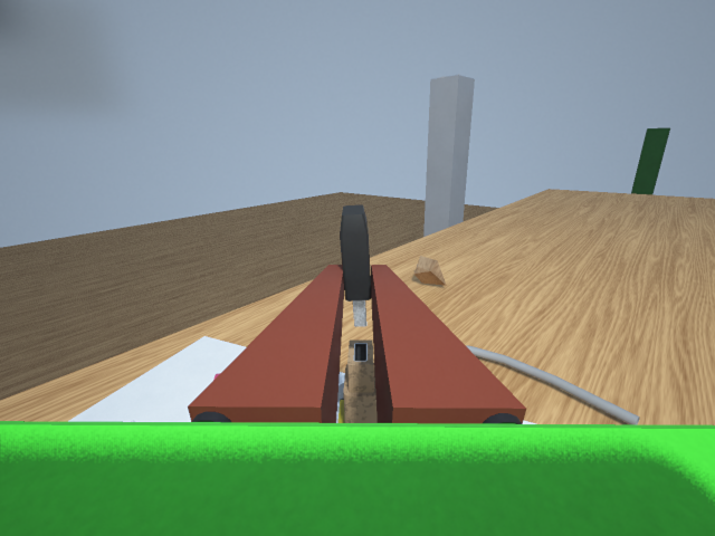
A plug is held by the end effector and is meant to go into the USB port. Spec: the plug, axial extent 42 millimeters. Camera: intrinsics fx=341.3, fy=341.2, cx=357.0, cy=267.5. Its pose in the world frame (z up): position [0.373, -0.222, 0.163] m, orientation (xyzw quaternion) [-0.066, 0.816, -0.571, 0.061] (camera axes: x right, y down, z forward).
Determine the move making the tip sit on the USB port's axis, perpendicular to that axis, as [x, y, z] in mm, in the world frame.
[1.0, -3.8, 0.0]

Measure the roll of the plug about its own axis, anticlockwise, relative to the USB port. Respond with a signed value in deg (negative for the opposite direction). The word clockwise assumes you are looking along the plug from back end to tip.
1

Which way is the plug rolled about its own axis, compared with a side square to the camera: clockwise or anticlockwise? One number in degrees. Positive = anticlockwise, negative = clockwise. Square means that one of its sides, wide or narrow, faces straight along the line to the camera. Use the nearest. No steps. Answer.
-2

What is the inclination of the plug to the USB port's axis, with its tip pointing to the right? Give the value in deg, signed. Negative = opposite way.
2

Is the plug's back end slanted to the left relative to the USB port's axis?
Yes
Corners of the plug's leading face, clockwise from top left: [354, 310], [366, 309], [366, 326], [354, 327]

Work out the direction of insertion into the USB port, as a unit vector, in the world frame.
[0.00, 0.00, -1.00]
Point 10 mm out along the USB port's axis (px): [360, 330]

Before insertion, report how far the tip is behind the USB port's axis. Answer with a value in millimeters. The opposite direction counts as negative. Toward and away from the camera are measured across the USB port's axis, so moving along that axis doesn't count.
-3.9
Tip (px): [360, 318]
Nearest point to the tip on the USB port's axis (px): [359, 313]
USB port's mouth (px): [360, 351]
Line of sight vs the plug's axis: 59°

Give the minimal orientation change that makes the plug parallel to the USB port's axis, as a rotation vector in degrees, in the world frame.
[3, -2, 0]
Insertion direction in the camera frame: [0.02, 0.94, 0.34]
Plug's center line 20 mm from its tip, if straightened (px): [359, 268]
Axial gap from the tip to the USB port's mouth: 17.3 mm

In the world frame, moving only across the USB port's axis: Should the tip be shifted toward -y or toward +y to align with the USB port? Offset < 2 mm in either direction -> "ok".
-y

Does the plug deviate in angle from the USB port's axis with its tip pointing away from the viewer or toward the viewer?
Away
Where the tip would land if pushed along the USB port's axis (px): [361, 357]

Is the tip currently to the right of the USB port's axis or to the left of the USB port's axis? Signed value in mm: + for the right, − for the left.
0.3
